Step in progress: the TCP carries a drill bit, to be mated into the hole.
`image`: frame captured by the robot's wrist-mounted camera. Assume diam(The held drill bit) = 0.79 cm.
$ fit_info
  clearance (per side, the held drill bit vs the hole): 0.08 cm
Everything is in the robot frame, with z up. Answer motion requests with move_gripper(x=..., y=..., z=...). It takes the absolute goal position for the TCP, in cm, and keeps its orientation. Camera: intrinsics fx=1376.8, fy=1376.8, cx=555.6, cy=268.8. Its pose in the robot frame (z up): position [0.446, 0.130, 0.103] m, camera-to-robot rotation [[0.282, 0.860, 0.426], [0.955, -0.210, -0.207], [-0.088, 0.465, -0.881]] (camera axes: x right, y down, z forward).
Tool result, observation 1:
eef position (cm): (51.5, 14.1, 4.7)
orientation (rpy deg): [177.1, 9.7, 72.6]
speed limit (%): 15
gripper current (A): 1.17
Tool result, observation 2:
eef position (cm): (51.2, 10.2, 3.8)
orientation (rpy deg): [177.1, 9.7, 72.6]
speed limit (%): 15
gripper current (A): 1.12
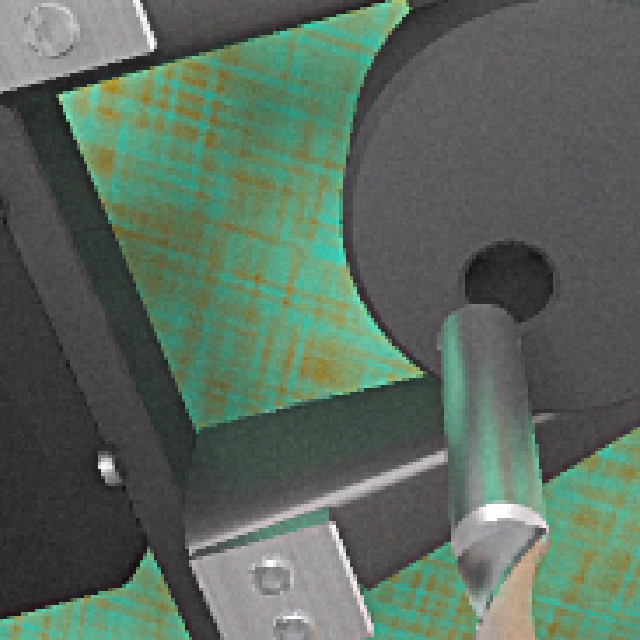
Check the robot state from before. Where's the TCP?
(51.2, 10.2, 3.8)
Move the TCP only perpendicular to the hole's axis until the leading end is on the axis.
move_gripper(x=51.3, y=10.5, z=3.7)
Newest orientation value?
[177.1, 9.7, 72.6]
